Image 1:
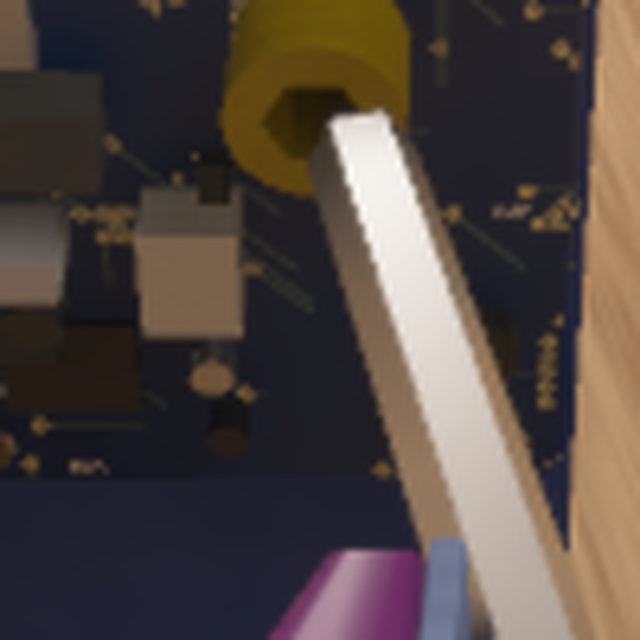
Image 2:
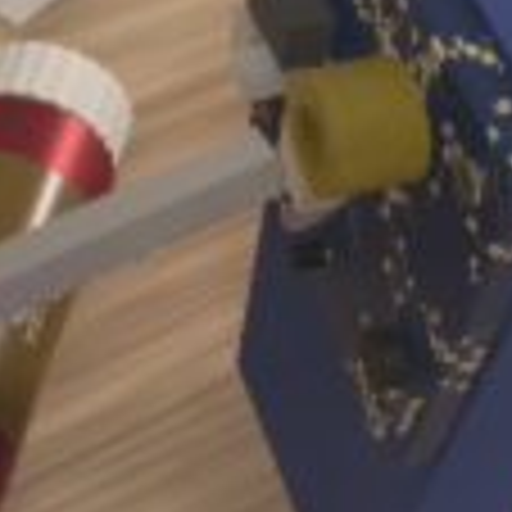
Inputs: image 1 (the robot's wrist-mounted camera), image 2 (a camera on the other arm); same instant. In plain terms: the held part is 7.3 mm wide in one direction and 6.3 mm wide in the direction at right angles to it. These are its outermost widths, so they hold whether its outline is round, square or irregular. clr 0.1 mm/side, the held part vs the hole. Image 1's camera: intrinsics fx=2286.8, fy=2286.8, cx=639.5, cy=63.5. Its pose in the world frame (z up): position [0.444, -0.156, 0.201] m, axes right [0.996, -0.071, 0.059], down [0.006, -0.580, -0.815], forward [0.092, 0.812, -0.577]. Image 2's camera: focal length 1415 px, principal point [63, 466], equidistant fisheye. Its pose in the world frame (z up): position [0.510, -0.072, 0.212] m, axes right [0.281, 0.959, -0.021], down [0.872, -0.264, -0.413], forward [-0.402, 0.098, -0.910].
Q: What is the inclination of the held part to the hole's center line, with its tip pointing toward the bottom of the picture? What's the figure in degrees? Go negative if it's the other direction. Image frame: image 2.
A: -10

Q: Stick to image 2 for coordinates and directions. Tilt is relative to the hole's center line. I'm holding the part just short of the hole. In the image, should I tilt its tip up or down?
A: Down

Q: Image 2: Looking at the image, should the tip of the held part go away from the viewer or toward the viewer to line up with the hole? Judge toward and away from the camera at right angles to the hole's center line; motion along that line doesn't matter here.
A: away

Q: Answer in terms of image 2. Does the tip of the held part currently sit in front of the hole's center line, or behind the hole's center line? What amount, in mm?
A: in front, 3.6 mm

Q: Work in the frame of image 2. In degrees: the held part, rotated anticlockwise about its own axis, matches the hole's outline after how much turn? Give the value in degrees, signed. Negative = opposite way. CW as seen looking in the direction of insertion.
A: -3

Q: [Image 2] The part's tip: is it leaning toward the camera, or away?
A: away

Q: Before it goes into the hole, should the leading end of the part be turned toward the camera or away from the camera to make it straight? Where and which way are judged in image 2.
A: toward
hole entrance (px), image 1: [315, 123]
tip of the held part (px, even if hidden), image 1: [359, 150]
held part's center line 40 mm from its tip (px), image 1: [505, 585]
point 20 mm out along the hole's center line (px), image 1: [301, 316]
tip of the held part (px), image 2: [267, 162]
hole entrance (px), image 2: [310, 137]
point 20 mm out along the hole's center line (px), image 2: [112, 183]
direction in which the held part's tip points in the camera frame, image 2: [0.87, -0.44, 0.20]
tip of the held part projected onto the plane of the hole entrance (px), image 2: [325, 149]
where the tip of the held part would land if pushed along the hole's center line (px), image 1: [361, 98]

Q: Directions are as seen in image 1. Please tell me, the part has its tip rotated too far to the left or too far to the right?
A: Too far to the left.

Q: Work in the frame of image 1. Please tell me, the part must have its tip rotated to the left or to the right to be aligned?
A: To the right.

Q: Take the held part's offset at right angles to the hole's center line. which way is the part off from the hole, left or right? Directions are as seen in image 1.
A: right

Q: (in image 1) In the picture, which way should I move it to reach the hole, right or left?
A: left

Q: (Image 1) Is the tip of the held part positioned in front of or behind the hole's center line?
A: in front
